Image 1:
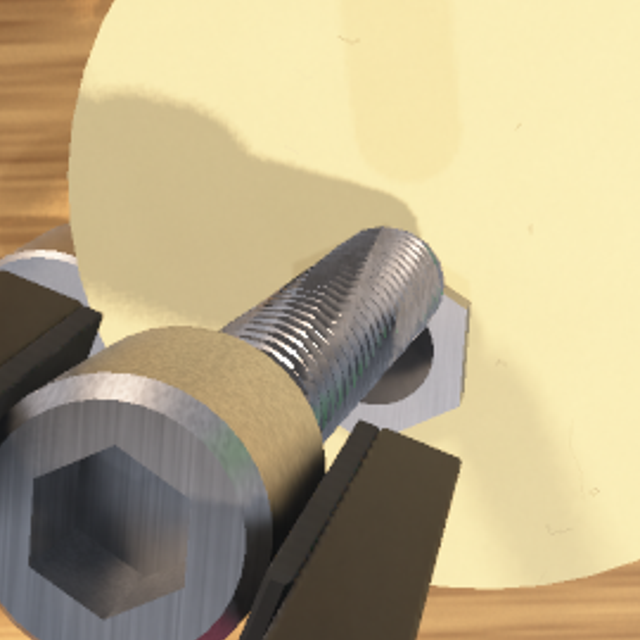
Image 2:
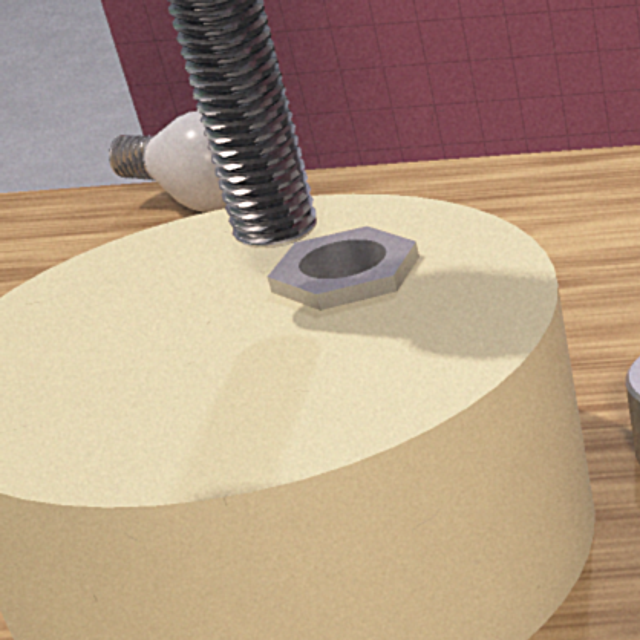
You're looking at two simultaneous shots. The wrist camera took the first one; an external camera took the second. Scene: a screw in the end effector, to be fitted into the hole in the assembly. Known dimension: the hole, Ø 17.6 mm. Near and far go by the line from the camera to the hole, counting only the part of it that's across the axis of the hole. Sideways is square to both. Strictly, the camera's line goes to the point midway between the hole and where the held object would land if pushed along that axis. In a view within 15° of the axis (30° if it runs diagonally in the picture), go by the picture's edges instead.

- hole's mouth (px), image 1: (374, 349)
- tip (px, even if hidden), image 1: (388, 281)
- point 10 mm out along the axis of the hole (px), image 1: (358, 374)
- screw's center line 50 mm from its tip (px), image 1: (260, 397)
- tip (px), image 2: (276, 228)
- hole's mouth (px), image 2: (342, 258)
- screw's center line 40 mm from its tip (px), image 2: (222, 27)
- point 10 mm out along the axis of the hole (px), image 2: (331, 213)
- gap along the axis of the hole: 14 mm
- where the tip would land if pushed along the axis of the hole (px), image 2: (294, 295)
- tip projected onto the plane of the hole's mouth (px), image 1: (410, 251)

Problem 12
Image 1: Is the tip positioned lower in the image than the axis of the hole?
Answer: no

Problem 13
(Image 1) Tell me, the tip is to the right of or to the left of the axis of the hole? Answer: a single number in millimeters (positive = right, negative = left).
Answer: 6

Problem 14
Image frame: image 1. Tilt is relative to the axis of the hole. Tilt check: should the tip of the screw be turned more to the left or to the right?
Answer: left

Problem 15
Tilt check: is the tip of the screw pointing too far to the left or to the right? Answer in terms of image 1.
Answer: right

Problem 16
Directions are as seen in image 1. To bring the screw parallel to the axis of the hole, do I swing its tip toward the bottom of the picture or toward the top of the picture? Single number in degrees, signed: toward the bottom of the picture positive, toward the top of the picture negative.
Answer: -4

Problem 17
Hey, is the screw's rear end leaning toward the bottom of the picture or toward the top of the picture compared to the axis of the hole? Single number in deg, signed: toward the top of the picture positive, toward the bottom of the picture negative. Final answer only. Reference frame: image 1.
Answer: 4

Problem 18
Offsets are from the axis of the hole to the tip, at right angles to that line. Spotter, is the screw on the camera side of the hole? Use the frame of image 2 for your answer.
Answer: Yes

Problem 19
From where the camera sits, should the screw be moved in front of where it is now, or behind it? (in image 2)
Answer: behind
